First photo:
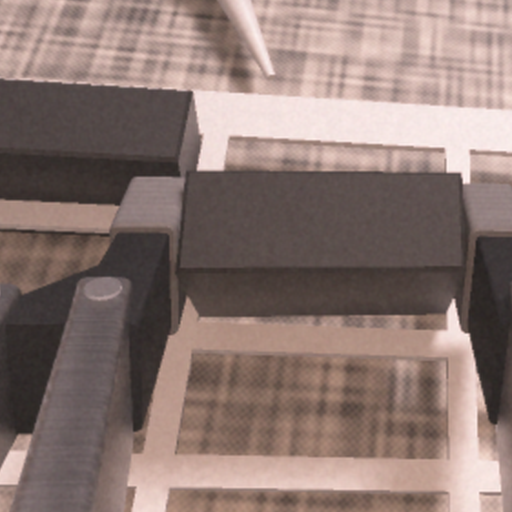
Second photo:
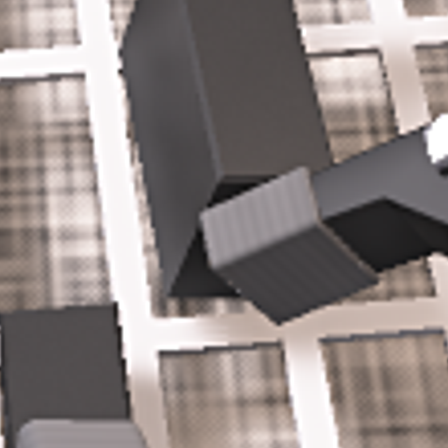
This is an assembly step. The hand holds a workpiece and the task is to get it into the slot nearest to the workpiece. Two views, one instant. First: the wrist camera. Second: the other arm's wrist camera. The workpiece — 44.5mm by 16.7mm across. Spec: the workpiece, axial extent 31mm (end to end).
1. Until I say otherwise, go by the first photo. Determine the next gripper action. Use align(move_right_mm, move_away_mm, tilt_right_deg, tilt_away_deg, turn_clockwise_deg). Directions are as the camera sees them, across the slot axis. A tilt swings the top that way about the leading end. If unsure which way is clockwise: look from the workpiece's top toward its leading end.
align(0.4, -0.2, 1, 11, 3)
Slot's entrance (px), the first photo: (327,281)
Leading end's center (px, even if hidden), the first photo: (326,271)
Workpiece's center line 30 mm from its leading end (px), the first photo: (325,221)
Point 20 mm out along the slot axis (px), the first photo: (330,229)
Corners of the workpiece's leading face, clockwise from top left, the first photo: (211,232), (439,232), (441,311), (204,314)
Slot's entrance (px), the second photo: (194,184)
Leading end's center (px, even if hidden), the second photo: (194,173)
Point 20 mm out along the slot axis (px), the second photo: (199,105)
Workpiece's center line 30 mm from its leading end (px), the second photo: (246,49)
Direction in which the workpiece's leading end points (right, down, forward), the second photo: [-0.16, 0.57, 0.81]
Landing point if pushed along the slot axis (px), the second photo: (193,186)
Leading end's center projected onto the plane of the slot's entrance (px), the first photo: (325,280)
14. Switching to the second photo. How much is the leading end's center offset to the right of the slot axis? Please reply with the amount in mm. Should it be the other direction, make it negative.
-0.1
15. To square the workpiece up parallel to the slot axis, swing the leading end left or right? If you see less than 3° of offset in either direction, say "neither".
Right
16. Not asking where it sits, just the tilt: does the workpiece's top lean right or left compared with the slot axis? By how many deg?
Right, 11.4°
